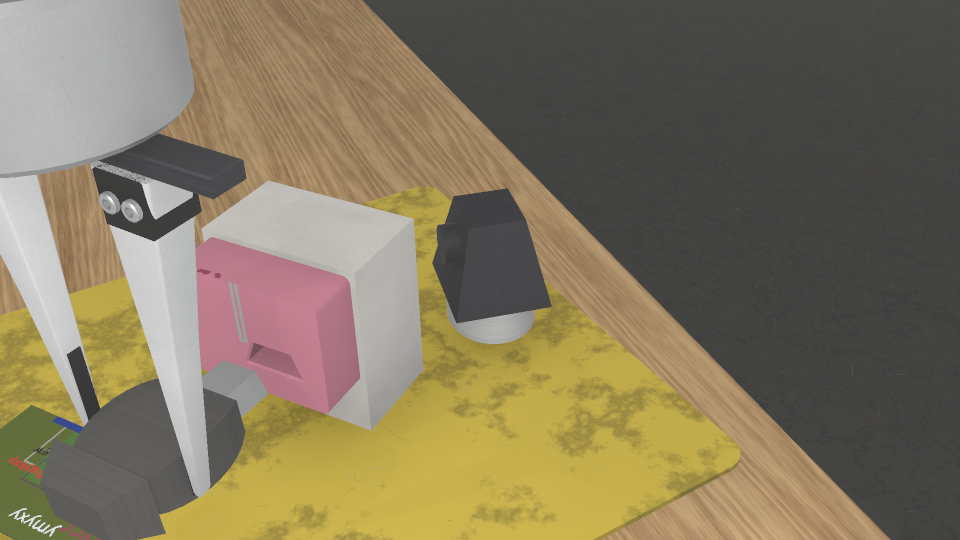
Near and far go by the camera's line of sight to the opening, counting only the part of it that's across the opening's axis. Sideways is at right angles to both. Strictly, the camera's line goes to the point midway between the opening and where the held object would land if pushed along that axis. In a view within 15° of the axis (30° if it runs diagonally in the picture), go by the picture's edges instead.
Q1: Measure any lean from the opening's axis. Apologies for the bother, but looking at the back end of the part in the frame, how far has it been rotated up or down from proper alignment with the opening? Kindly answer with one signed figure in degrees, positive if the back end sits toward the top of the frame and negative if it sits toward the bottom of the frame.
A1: +3°
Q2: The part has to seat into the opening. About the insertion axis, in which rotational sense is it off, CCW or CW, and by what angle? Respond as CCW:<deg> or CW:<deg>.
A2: CCW:5
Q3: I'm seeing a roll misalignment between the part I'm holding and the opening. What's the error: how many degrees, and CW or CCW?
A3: 5° CCW
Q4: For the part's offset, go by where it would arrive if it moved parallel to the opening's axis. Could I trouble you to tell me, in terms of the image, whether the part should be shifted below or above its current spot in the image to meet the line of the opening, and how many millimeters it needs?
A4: Below, 3.8 mm
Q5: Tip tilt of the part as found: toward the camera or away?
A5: As found, the tip is tilted 3° toward the camera.
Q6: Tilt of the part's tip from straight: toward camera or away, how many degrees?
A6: Toward, 3°
